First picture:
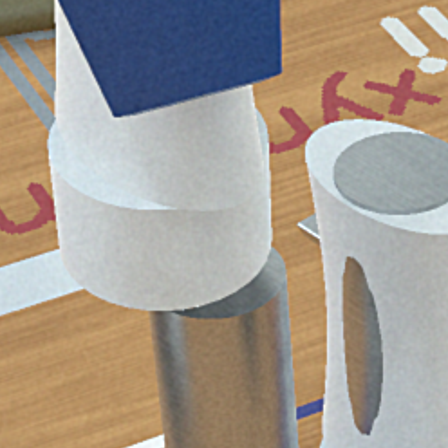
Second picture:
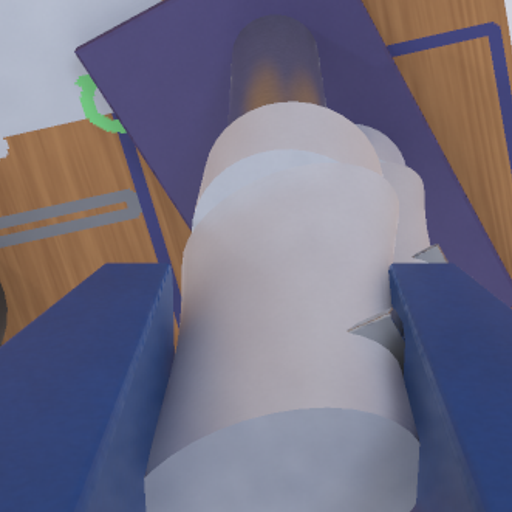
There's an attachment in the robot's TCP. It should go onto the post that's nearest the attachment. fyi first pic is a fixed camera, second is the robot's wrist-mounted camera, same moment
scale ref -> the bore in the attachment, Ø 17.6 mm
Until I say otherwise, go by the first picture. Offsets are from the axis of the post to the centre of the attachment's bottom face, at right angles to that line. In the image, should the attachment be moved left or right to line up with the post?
Right
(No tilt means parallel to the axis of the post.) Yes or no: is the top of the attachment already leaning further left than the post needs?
no
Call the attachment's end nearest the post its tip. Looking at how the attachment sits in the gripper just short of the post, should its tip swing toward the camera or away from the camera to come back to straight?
Its tip should swing 3.5° toward the camera.
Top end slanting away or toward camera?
toward
